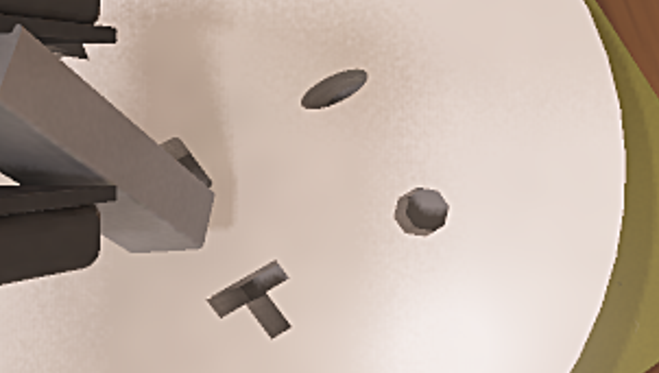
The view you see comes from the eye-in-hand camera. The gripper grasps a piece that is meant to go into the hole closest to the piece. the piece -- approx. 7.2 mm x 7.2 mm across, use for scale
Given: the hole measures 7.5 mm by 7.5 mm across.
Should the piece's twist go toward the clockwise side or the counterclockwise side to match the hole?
counterclockwise

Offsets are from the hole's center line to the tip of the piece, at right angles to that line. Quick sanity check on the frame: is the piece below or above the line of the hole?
Below

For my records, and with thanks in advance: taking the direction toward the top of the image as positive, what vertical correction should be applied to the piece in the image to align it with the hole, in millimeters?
+5.3 mm

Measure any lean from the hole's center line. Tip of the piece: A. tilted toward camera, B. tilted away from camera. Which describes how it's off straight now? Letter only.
A

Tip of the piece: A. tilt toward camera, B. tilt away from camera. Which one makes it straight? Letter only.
B

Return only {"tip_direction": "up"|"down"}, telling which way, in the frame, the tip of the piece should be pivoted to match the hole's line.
{"tip_direction": "up"}

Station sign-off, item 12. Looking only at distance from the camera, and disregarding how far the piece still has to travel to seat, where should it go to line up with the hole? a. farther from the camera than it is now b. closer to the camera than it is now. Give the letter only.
a

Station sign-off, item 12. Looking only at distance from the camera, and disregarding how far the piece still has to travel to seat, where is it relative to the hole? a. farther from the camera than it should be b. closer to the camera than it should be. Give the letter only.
b

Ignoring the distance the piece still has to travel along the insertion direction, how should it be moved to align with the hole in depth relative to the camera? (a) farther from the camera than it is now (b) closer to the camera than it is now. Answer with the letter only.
a
